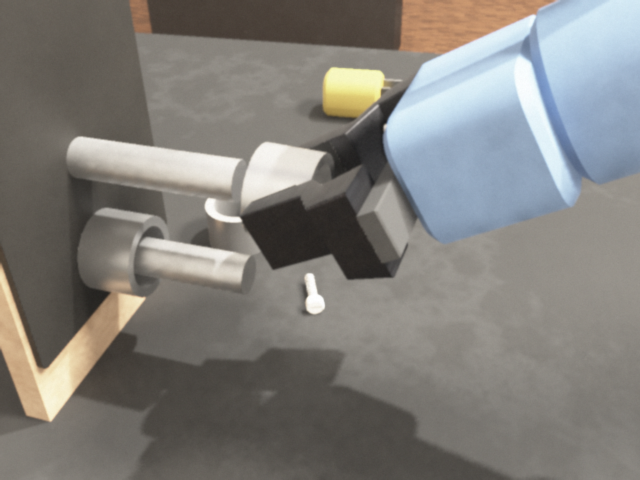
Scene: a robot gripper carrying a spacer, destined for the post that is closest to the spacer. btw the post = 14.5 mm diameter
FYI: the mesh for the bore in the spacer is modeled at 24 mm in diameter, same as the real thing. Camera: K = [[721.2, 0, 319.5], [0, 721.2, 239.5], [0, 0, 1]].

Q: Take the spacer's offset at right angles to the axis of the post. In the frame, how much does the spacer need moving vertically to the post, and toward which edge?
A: 1.6 mm, toward the top edge
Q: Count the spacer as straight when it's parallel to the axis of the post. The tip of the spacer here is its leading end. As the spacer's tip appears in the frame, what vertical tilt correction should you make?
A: Tip tilted down
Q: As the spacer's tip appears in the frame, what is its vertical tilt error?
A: Tip tilted up
